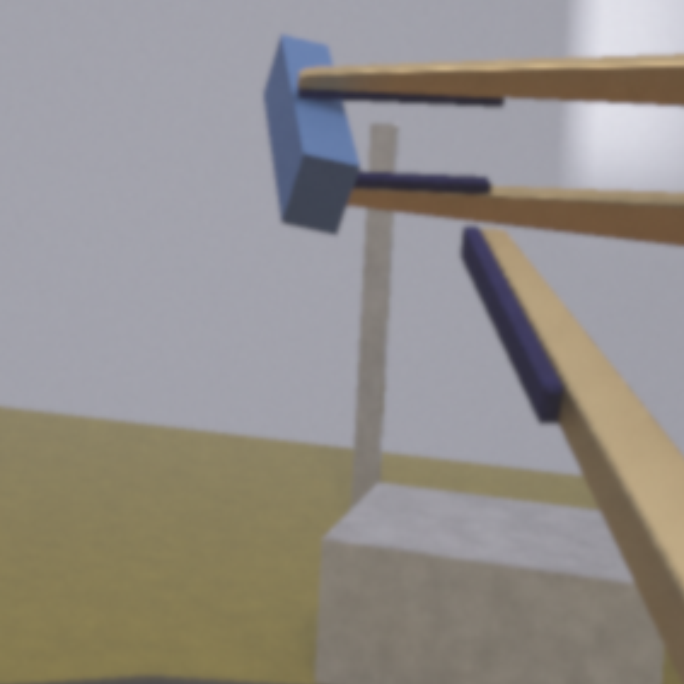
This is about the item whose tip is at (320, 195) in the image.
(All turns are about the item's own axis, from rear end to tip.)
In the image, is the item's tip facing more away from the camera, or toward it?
toward
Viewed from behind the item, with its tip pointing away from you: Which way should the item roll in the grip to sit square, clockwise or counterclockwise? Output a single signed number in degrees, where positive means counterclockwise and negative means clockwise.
-11
